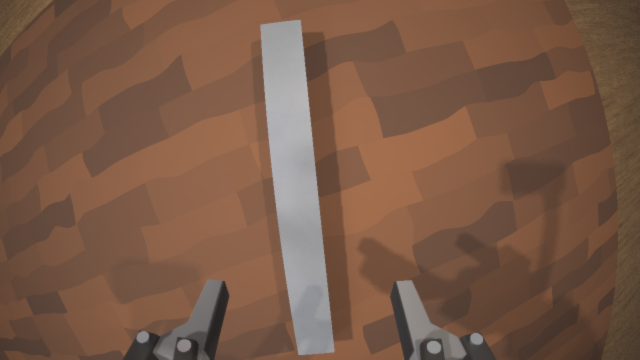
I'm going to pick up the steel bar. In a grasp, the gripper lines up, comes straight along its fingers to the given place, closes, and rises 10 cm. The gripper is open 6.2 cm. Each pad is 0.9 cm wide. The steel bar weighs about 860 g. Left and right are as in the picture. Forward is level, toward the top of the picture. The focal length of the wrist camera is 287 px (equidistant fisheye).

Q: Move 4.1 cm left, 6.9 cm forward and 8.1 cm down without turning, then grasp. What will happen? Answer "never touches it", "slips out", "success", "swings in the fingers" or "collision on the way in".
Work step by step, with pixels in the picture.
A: Open fingertips: (200, 128) and (294, 126)
Their height above the table: 0.9 cm
Way in: a finger hits the steel bar at (304, 140).
Answer: collision on the way in
